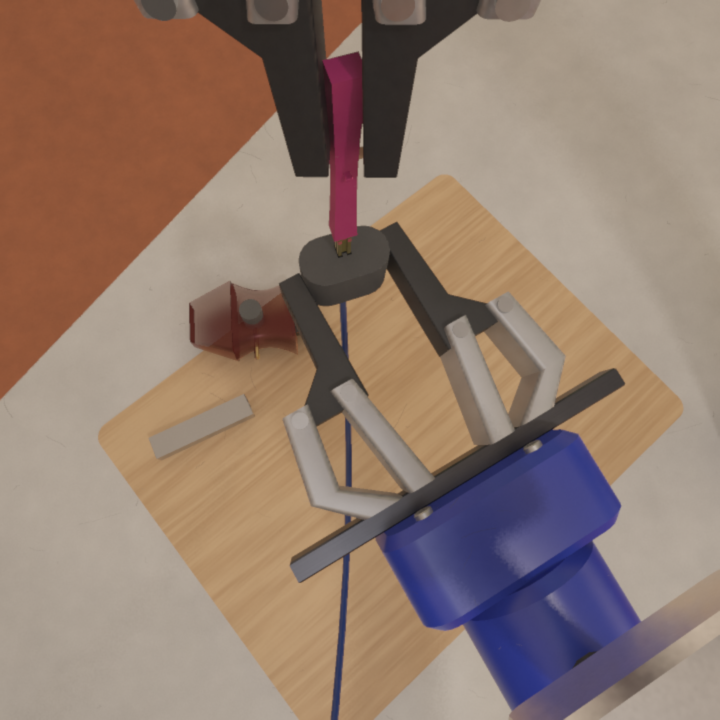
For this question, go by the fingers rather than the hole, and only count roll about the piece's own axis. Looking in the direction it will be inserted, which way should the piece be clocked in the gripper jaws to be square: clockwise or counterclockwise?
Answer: Clockwise
